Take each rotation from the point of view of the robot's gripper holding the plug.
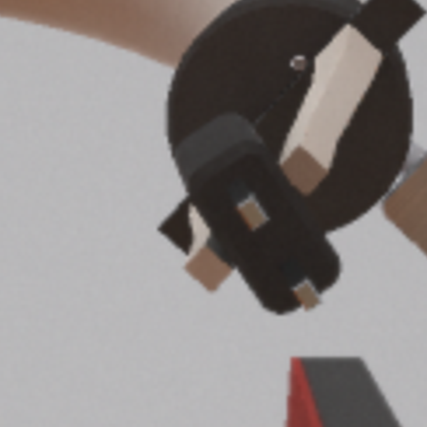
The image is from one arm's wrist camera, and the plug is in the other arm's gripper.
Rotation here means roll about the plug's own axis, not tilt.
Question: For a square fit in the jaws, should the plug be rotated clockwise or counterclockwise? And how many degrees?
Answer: clockwise, 16 degrees
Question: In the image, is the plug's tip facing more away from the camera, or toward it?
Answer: toward
